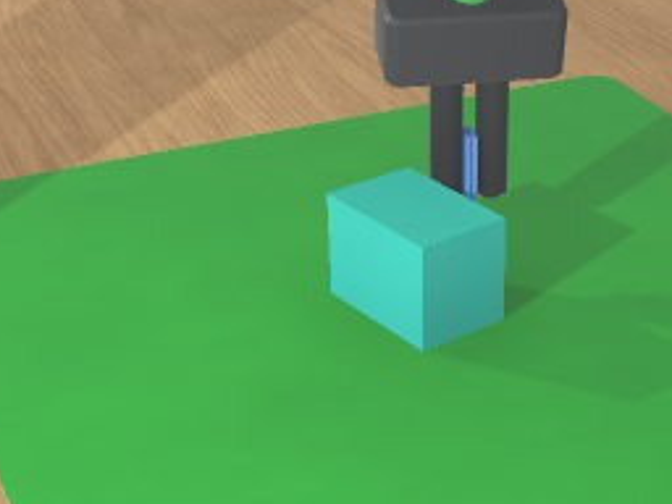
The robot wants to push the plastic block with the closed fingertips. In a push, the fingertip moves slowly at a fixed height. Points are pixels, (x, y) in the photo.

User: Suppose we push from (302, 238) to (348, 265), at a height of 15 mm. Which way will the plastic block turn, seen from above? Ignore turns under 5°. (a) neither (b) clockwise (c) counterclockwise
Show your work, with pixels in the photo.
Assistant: In the photo, it goes mostly right.
The center of mass is at (415, 256). Projected to the push's height, it's at (415, 269).
The push's line passes below the center of mass.
Pushing right, below the center of mass, turns it counterclockwise.
Answer: c
